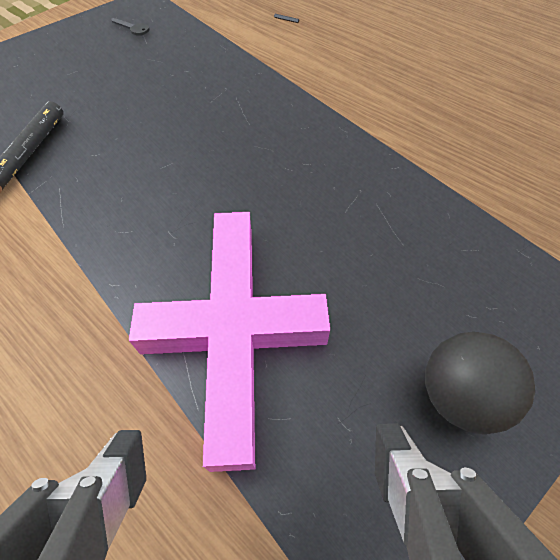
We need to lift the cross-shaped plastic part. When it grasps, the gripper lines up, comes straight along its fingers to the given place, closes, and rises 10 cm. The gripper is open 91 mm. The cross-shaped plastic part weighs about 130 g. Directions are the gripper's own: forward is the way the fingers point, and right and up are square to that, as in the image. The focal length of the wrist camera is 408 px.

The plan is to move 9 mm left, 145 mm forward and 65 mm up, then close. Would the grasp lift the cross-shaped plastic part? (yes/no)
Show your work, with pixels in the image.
Open fingertips: (187, 242) and (317, 238)
Their height above the table: 17 mm
Way in: clear.
The fingers overlap it by 18 mm from their tips.
Width at the pads: 27 mm
Once gripped, the pads press on it head-on.
Weight: about 130 g
Center of mass: (232, 324)
The pads can hold that.
Answer: yes

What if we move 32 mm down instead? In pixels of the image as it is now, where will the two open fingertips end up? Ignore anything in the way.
(152, 522) and (372, 517)

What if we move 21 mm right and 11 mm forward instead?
(201, 437) and (418, 432)

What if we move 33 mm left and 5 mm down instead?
(62, 468) and (291, 462)

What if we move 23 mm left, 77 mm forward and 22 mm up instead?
(143, 335) and (304, 331)
